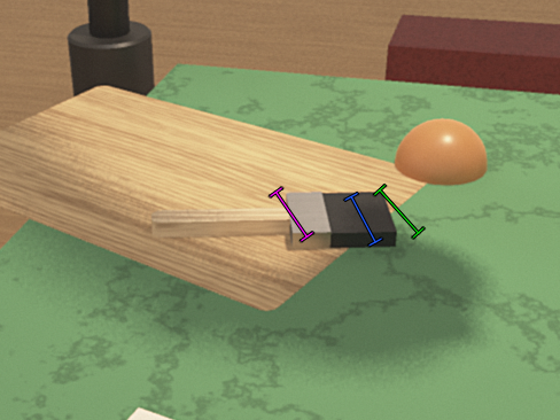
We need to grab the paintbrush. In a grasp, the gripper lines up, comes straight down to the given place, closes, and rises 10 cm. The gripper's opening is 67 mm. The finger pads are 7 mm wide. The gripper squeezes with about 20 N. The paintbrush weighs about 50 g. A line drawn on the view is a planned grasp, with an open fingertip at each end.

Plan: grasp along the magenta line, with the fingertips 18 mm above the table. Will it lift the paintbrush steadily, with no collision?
No
